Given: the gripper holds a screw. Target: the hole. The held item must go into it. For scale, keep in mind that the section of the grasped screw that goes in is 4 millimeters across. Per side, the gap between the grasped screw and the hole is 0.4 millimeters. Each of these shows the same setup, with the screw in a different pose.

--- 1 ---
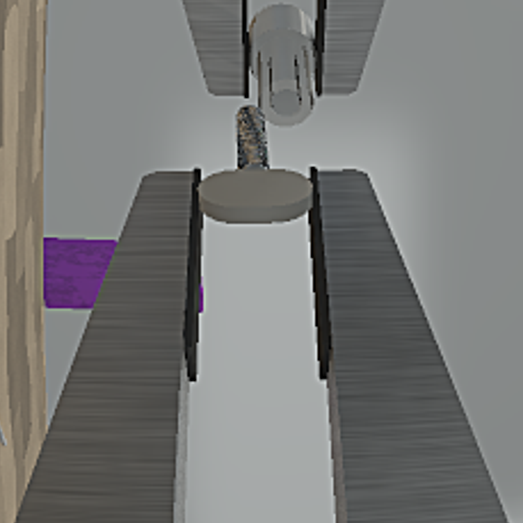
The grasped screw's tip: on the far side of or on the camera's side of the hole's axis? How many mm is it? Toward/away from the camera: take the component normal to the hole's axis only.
4.0 mm to the camera's side
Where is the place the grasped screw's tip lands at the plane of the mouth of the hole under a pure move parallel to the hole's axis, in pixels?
(249, 82)
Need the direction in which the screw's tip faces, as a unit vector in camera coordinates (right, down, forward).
[-0.04, -0.37, 0.93]

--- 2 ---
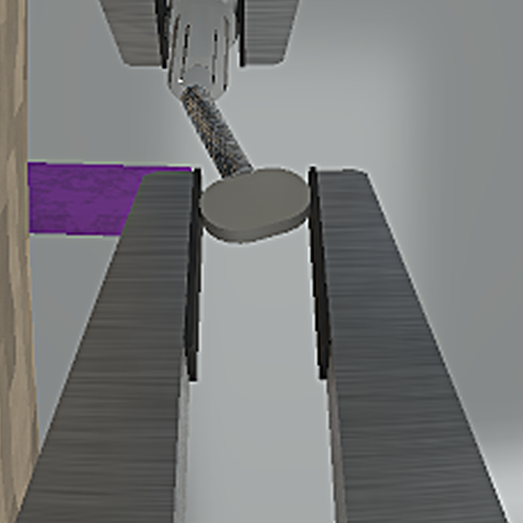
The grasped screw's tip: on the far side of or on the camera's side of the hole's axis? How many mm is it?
0.1 mm to the camera's side
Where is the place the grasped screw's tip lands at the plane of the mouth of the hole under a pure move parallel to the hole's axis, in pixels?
(195, 79)
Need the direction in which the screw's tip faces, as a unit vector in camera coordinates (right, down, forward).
[-0.37, -0.55, 0.75]

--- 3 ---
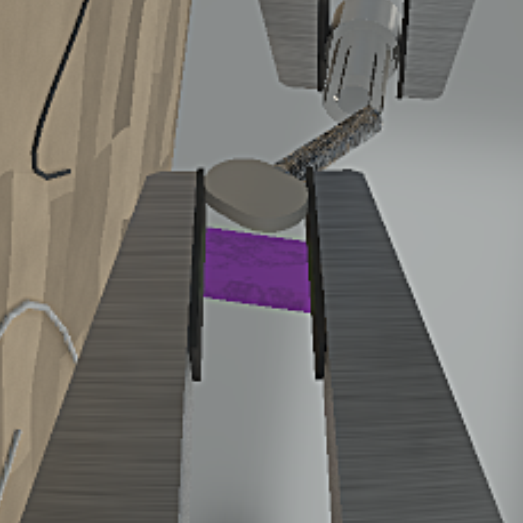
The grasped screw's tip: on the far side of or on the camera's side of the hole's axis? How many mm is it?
1.0 mm to the far side
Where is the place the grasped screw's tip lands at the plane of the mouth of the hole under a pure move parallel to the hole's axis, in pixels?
(373, 110)
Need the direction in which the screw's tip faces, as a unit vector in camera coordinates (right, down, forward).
[0.67, -0.36, 0.64]

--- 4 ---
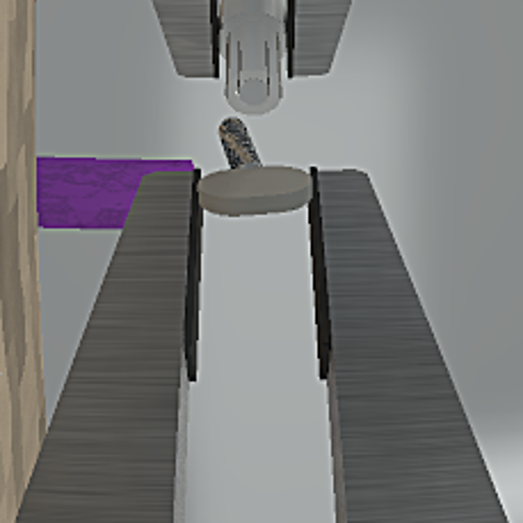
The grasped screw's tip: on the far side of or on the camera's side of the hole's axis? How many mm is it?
0.2 mm to the far side
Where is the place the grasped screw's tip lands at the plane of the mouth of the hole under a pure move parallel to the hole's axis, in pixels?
(232, 94)
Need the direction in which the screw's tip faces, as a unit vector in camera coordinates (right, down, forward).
[-0.15, -0.26, 0.95]

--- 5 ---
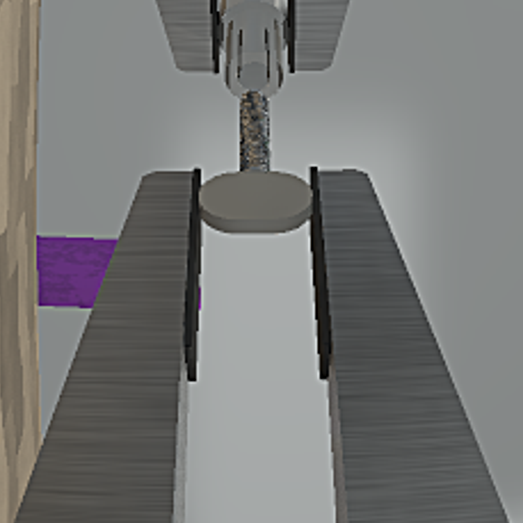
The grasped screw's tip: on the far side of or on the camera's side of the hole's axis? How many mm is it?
0.0 mm
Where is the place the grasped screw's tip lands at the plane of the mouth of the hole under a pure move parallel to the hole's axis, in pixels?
(254, 76)
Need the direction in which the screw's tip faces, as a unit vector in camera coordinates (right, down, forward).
[-0.02, -0.50, 0.86]

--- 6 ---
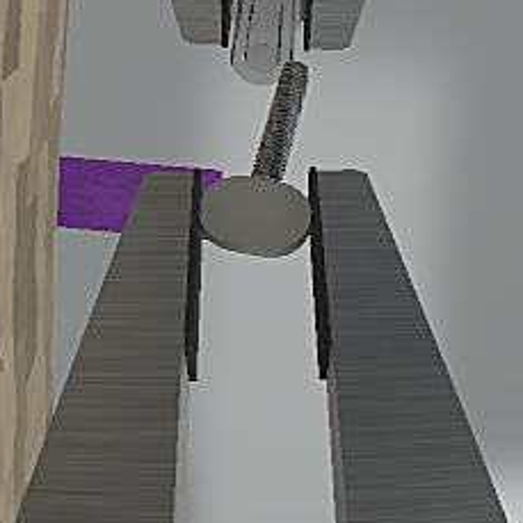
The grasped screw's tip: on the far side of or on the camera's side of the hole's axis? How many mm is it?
0.8 mm to the far side
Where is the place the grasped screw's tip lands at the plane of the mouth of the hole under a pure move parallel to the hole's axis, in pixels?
(297, 66)
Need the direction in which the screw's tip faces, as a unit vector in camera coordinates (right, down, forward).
[0.23, -0.76, 0.60]

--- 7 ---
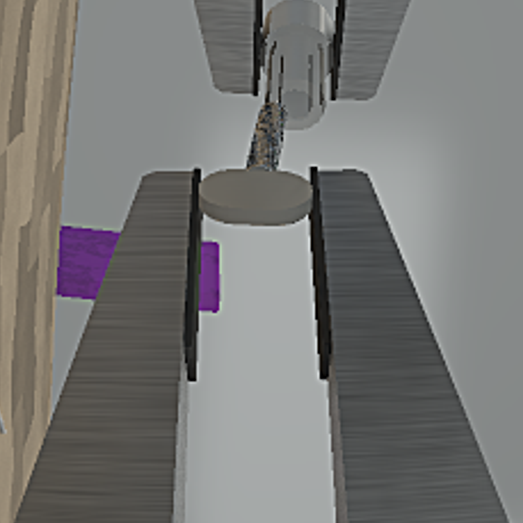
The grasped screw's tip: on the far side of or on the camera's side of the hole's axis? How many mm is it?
1.5 mm to the far side
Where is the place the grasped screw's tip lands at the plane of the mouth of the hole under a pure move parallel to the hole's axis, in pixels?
(273, 112)
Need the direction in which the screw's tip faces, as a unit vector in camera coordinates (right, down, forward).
[0.10, -0.40, 0.91]

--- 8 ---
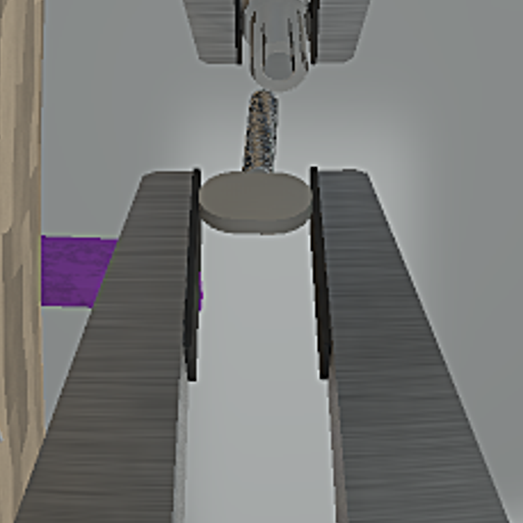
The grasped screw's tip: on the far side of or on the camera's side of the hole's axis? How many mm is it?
0.7 mm to the far side
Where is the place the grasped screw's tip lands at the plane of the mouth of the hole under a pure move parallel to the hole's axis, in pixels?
(263, 72)
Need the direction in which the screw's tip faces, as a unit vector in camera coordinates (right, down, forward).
[0.04, -0.50, 0.86]
